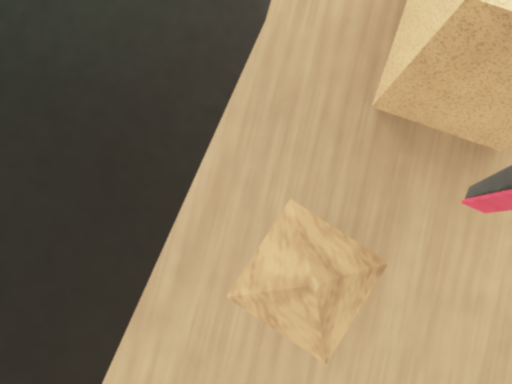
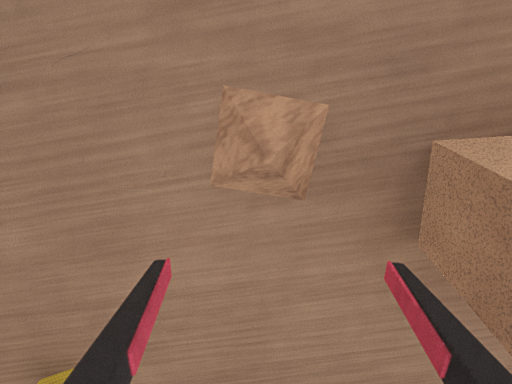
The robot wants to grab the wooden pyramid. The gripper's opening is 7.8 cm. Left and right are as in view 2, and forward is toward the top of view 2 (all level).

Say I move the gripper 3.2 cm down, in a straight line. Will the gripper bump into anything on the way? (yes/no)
no
